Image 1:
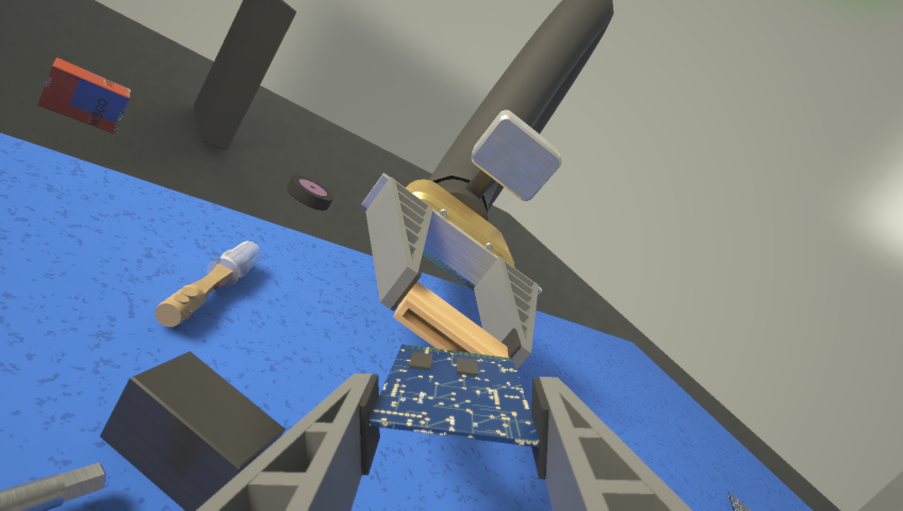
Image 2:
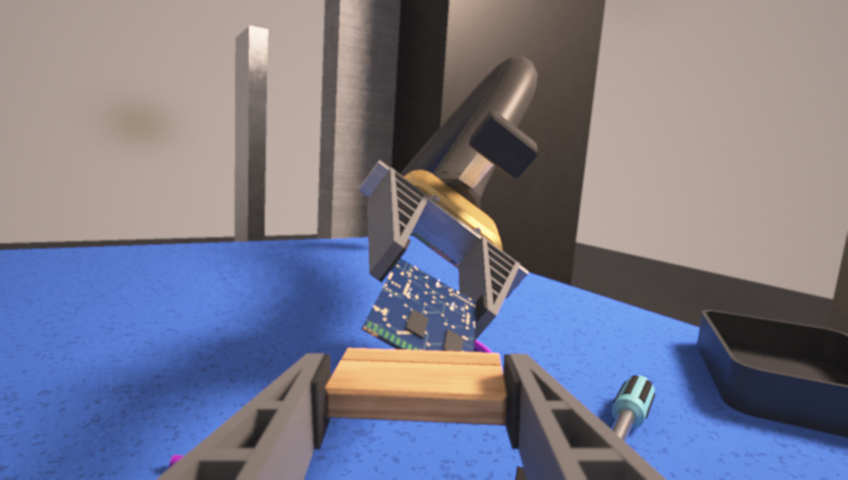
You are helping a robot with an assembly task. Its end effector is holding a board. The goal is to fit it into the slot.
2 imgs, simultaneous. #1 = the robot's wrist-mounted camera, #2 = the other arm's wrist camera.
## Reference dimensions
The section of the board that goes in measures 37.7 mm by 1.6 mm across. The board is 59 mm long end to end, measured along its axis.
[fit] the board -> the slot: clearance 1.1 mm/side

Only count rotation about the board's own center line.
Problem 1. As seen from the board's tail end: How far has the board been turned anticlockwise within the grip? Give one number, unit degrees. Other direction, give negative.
-6
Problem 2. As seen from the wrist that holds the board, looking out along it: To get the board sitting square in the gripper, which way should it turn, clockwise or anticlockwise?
anticlockwise
